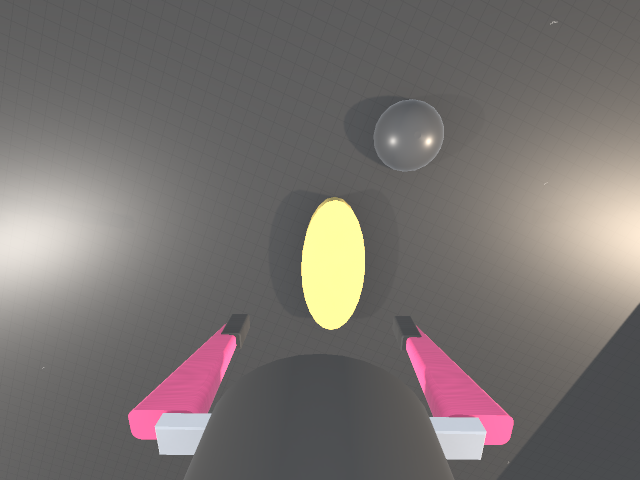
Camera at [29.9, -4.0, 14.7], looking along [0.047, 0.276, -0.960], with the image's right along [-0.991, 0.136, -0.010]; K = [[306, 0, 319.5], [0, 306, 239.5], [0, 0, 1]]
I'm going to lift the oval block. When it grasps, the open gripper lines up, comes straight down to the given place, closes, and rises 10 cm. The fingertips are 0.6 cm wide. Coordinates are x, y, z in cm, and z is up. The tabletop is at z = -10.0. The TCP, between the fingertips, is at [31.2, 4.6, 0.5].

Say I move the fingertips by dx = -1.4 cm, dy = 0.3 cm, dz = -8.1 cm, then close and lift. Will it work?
No.

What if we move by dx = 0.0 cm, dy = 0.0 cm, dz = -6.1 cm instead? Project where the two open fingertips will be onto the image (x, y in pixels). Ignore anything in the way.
[269, 275] and [374, 276]

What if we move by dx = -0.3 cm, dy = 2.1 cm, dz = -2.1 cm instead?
[268, 331] and [391, 333]
